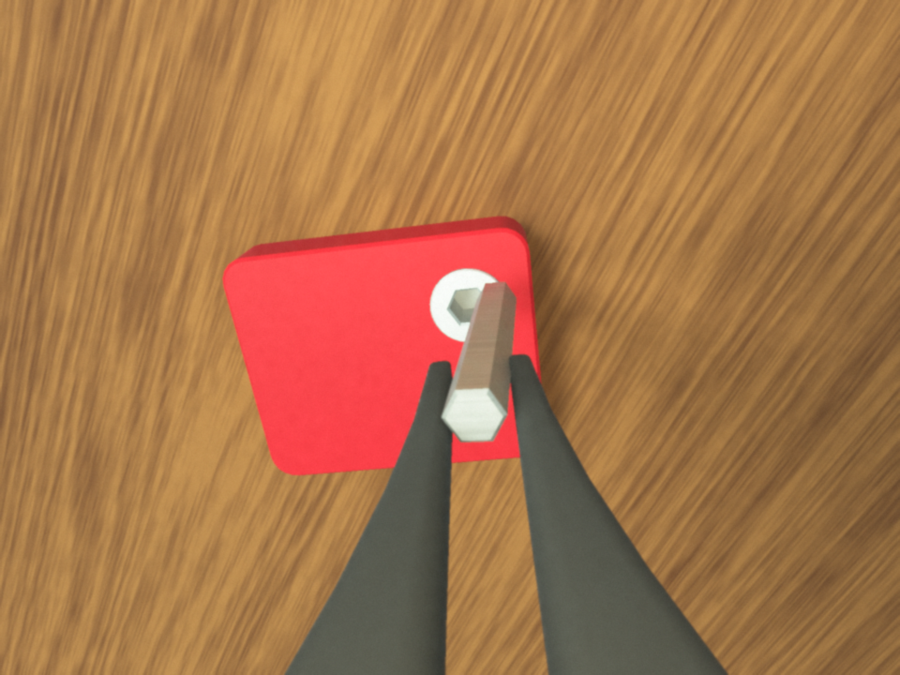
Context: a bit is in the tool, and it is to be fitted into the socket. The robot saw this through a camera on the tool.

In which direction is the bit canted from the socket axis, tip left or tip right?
right
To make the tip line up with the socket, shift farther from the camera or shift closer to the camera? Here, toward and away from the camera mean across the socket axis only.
farther
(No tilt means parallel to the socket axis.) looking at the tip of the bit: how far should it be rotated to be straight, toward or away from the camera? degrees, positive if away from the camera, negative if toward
-4°
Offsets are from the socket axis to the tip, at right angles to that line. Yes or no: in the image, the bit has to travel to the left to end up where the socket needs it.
Yes
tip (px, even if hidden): (496, 298)
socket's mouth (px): (468, 307)
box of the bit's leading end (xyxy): [480, 283, 513, 313]
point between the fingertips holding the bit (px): (480, 373)
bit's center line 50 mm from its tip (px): (480, 383)
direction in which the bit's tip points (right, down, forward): [0.11, -0.32, 0.94]
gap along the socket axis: 11 mm
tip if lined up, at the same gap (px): (467, 323)
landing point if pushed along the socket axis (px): (496, 283)
